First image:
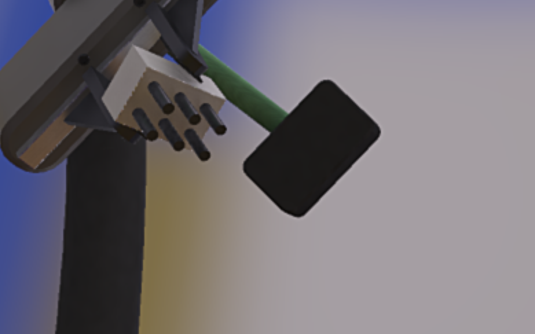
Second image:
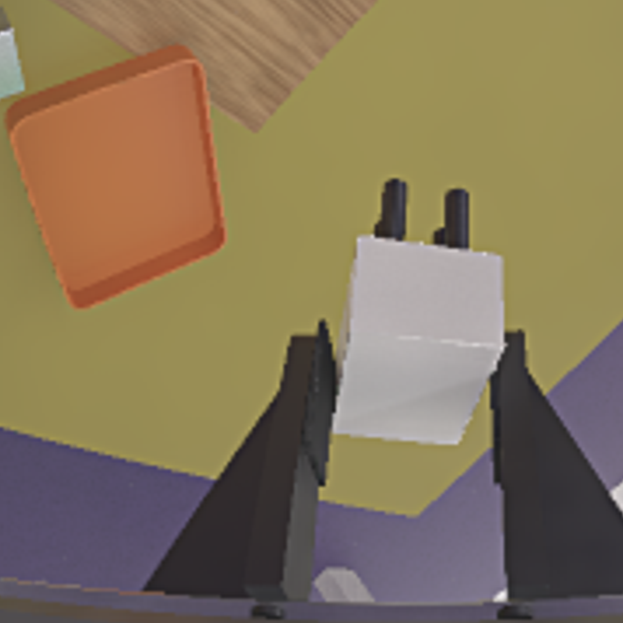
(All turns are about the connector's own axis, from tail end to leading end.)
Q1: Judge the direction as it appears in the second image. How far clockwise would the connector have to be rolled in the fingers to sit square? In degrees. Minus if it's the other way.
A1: -14.8
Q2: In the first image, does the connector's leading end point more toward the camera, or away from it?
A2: Toward
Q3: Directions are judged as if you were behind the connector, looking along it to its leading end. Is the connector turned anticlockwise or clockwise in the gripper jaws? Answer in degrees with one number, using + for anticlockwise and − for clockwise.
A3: -14.8
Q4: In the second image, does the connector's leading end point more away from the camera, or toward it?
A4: Away
